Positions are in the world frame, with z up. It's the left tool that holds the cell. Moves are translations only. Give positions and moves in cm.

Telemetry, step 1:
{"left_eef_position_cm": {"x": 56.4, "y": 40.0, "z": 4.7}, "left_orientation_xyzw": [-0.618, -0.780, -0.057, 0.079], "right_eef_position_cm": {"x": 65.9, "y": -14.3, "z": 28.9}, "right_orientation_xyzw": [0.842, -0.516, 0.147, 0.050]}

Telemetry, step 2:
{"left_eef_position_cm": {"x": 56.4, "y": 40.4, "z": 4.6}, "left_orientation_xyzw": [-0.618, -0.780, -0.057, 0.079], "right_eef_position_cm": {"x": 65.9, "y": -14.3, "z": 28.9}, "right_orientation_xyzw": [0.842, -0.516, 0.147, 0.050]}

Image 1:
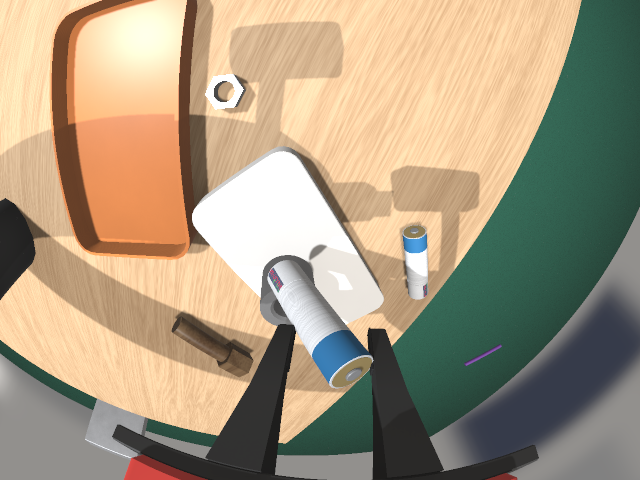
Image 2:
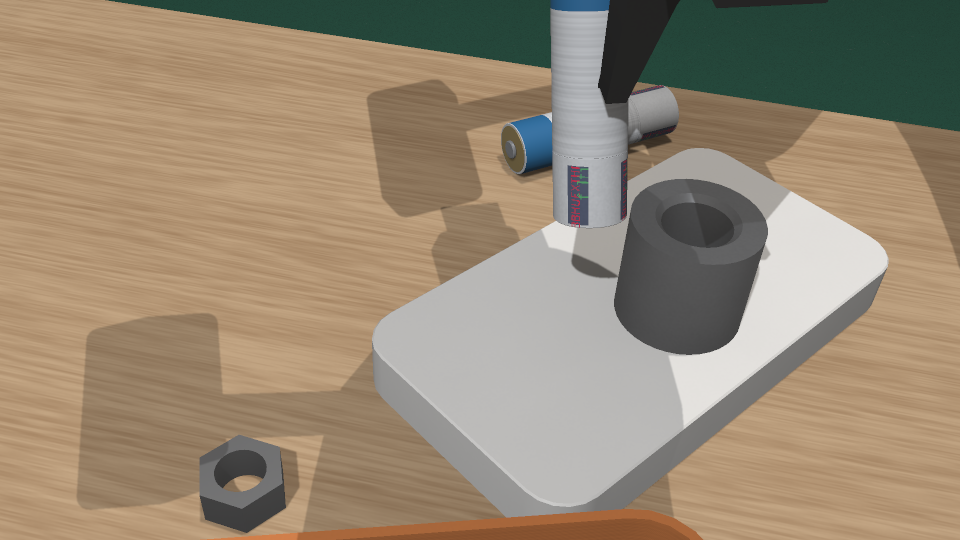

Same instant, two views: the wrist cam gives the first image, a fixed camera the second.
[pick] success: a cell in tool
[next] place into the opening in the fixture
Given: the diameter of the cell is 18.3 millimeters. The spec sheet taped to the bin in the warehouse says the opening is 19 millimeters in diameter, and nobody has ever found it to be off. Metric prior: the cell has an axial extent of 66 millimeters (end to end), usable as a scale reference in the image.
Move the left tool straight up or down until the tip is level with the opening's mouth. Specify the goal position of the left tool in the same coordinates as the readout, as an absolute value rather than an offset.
{"x": 56.4, "y": 40.4, "z": 4.1}
